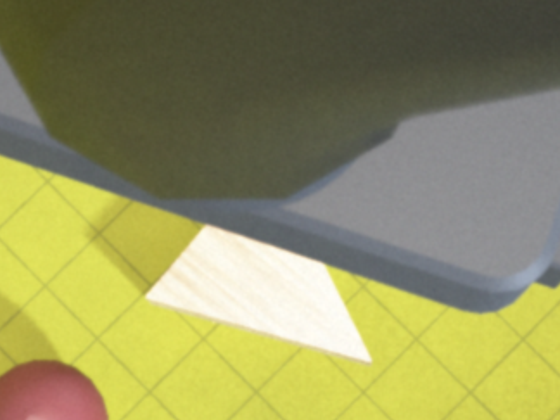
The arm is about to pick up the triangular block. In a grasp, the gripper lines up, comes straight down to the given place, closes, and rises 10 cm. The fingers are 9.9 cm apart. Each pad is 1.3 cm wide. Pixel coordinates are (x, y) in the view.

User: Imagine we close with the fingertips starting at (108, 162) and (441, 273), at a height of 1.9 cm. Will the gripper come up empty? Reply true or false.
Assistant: true
